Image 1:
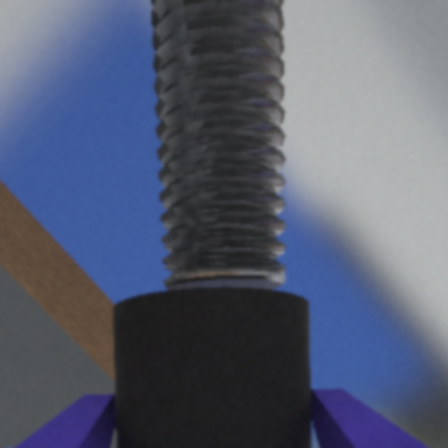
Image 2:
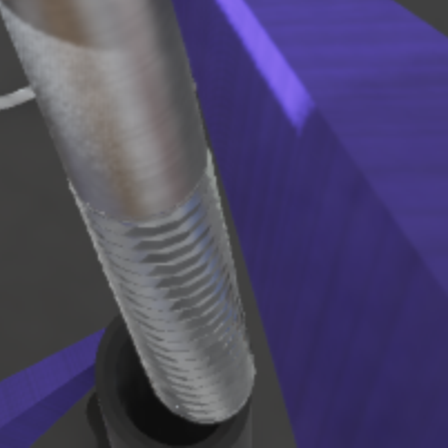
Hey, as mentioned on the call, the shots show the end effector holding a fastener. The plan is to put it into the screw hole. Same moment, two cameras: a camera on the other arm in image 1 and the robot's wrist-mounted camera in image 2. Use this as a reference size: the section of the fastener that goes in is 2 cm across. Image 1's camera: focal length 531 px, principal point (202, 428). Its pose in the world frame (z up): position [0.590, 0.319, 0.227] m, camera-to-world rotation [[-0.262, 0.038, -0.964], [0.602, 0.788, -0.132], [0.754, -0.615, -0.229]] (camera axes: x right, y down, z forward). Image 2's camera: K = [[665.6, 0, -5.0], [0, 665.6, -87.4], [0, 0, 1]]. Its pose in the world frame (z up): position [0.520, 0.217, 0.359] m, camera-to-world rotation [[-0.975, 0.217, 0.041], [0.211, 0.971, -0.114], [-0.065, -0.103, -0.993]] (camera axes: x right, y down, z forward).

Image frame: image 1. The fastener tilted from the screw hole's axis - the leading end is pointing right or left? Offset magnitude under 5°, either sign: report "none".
none

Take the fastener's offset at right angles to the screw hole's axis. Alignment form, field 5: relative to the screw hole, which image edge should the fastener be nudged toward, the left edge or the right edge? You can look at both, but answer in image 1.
Left edge

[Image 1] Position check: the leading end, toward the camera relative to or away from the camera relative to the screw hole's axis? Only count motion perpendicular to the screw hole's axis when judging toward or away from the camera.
Away

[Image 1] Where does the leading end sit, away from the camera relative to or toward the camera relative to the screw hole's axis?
Away

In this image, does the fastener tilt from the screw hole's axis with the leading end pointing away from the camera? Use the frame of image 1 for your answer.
Yes

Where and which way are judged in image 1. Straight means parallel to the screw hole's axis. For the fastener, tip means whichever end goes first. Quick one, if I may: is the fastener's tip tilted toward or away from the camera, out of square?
Away
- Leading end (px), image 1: (224, 287)
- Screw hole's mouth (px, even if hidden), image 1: (210, 309)
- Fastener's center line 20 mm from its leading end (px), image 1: (220, 154)
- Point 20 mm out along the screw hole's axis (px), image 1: (207, 173)
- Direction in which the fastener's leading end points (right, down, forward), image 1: [0.03, 0.99, 0.13]
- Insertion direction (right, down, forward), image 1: [0.02, 1.00, 0.03]
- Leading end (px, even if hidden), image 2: (199, 363)
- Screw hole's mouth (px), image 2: (170, 374)
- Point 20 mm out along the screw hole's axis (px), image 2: (161, 320)
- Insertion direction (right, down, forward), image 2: [0.21, 0.84, 0.51]
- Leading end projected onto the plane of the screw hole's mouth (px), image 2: (200, 374)
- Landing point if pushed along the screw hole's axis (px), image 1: (225, 315)
